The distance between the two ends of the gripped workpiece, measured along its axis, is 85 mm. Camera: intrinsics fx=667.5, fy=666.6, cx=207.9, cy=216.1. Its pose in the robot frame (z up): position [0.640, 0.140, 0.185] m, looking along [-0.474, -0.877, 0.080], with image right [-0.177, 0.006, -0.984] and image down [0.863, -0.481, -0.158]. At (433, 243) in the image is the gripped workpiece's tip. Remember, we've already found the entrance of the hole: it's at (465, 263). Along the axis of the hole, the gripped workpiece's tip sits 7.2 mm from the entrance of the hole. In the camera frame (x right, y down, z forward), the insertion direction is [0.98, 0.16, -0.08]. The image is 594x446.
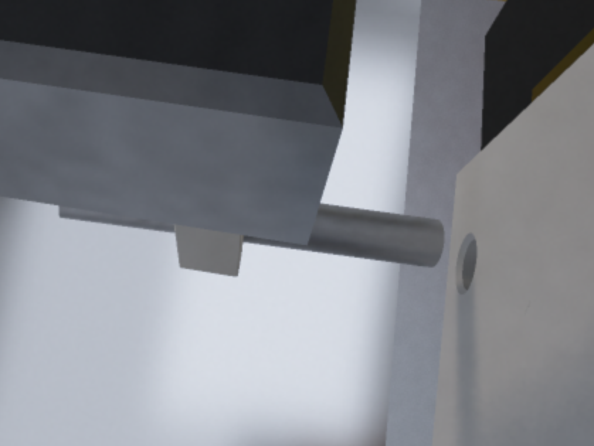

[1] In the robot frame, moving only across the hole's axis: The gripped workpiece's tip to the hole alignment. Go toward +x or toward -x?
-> +x
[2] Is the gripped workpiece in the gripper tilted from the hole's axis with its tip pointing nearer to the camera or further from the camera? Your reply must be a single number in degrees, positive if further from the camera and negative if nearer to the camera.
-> 8
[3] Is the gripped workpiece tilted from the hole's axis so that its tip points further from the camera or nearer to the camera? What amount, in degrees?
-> Further, 8°
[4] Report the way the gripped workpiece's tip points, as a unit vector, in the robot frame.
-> [-0.09, -0.12, -0.99]
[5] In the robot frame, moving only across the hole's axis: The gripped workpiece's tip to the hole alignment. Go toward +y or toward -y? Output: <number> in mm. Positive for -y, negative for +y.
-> -0.1
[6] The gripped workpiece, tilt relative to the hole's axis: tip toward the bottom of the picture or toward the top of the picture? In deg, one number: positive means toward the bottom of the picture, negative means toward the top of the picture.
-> -1
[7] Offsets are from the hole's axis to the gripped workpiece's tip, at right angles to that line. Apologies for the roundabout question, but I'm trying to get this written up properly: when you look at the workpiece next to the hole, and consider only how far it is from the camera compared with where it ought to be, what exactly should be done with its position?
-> Move it closer to the camera
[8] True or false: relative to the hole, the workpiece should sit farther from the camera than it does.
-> False
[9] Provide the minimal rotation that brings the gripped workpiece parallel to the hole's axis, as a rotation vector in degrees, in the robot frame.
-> [7, -5, 0]
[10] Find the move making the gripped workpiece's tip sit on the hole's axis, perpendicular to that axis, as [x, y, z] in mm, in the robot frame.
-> [4.0, 0.1, 0.0]
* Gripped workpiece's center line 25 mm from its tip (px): (327, 228)
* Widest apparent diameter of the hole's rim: 51 px
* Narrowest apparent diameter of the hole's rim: 16 px
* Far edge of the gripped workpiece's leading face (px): (424, 242)
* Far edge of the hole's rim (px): (458, 262)
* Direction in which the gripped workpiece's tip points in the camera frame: [0.99, 0.14, 0.07]
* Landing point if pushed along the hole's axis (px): (465, 248)
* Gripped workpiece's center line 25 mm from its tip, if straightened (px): (325, 226)
